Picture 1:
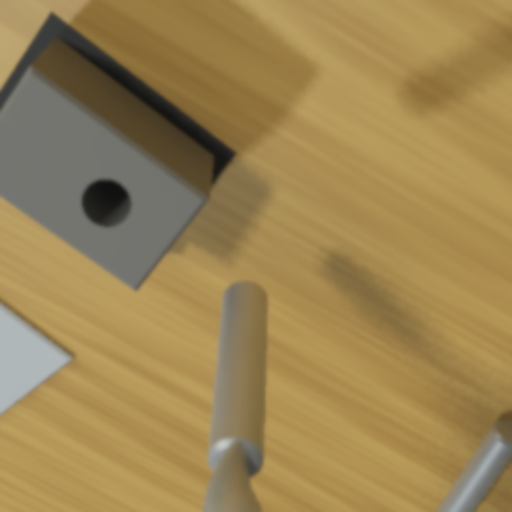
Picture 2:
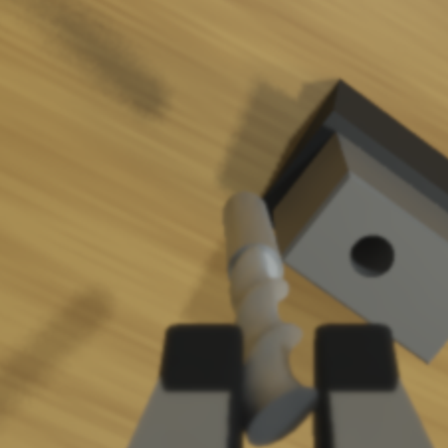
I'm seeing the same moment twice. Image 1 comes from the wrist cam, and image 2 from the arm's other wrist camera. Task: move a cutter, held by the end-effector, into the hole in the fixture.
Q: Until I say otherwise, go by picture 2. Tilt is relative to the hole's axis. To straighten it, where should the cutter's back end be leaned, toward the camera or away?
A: It should be leaned away from the camera.

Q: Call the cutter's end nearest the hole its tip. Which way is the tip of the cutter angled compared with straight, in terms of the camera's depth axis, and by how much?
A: Away from the camera, 8°

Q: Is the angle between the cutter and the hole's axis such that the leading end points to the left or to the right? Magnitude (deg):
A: left, 3°

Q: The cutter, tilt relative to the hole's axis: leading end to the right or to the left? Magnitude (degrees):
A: left, 3°

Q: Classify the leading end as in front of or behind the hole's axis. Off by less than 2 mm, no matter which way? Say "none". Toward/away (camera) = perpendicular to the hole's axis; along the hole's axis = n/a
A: in front
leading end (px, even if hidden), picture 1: (245, 297)
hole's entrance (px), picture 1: (106, 203)
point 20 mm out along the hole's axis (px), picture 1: (89, 250)
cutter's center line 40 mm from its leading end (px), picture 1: (234, 479)
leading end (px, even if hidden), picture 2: (244, 212)
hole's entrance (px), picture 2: (372, 256)
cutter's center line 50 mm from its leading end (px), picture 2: (261, 302)
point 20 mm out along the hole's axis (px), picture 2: (388, 308)
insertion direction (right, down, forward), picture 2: [-0.03, -0.20, 0.98]
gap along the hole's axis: 9 mm
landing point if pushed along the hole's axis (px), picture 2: (244, 192)
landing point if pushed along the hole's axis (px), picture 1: (245, 274)
